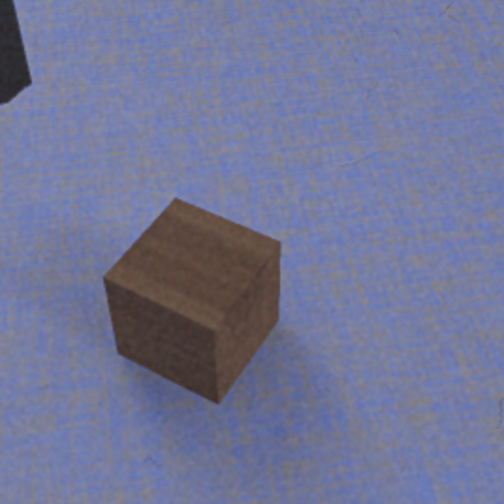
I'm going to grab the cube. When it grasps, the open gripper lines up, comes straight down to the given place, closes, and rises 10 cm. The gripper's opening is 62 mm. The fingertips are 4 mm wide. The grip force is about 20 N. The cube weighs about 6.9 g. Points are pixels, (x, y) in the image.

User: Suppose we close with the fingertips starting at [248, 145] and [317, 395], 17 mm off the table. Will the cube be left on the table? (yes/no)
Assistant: yes
